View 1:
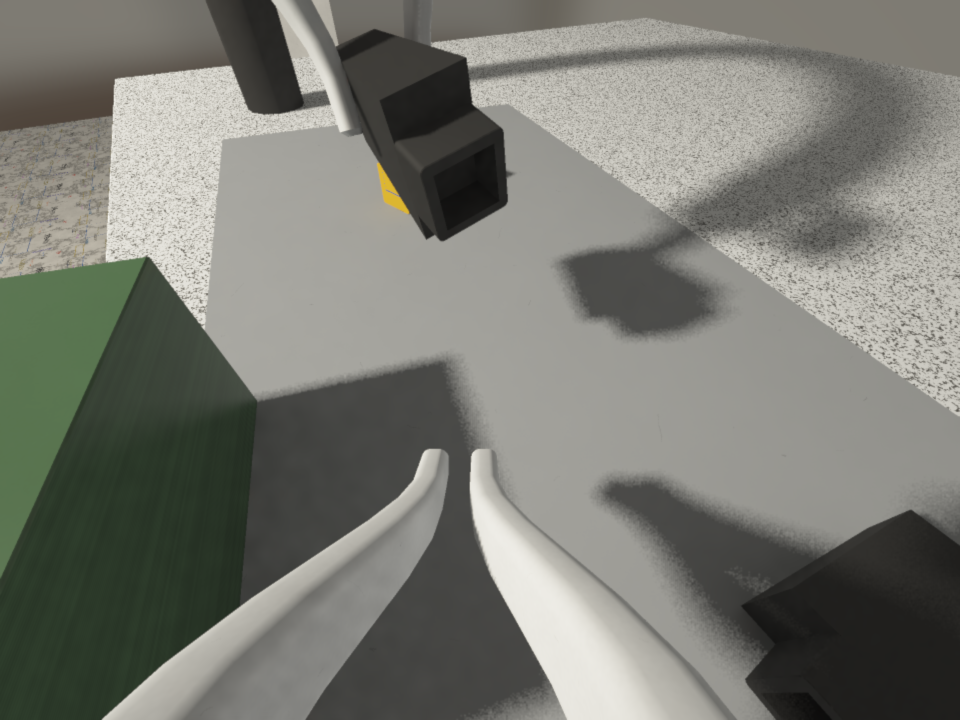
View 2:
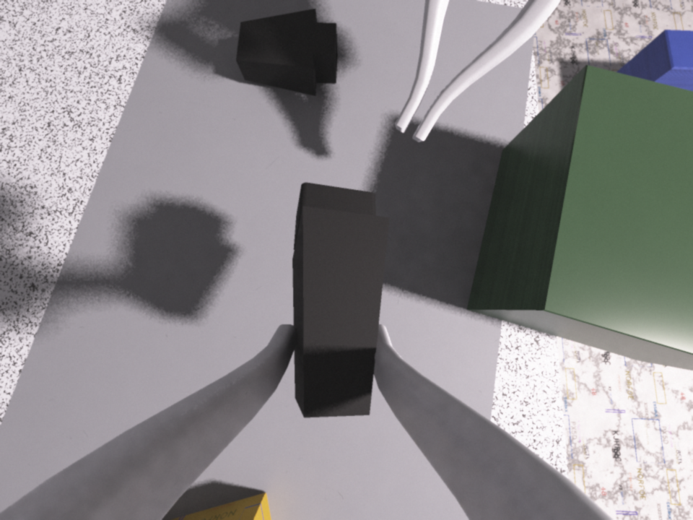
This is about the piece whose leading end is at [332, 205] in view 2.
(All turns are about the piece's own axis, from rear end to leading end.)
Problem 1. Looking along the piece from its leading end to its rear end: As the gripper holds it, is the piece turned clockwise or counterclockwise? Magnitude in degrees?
14.0° counterclockwise

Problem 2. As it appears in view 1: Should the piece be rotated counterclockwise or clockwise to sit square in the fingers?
Clockwise

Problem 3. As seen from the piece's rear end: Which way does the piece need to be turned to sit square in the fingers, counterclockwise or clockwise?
Counterclockwise

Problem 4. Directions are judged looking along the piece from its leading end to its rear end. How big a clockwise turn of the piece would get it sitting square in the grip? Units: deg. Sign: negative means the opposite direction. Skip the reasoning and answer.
14.0
